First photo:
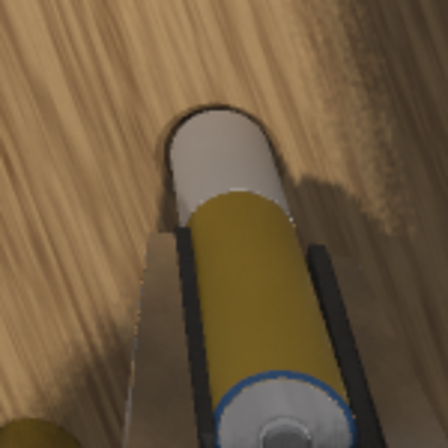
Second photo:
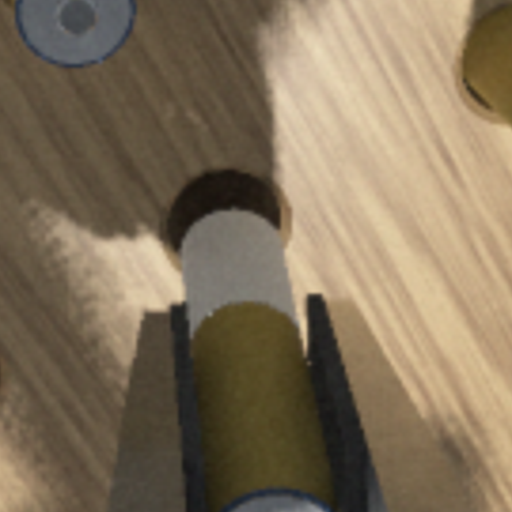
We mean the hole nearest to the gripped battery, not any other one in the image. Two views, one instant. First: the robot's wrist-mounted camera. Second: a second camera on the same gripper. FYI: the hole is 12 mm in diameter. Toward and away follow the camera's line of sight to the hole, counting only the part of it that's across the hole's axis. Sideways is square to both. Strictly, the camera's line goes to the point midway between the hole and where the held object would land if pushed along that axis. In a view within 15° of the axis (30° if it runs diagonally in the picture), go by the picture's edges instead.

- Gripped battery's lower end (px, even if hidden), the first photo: (219, 153)
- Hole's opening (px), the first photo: (218, 161)
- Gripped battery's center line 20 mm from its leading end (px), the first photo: (243, 256)
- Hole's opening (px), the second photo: (226, 226)
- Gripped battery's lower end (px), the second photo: (231, 252)
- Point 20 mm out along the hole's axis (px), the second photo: (264, 320)
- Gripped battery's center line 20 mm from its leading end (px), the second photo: (248, 364)
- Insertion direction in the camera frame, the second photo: [-0.06, -0.35, 0.94]
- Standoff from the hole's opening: 1.9 mm
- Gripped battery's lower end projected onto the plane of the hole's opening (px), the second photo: (228, 243)
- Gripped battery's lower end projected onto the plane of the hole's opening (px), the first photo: (219, 144)
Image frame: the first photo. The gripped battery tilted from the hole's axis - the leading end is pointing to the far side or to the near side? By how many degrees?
3.4 deg to the far side
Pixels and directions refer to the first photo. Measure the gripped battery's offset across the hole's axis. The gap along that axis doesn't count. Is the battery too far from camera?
No
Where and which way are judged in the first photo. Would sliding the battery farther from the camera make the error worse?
No
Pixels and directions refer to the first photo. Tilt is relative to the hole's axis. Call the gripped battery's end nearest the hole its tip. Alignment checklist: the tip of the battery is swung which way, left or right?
left
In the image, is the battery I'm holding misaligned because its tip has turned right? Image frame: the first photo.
No
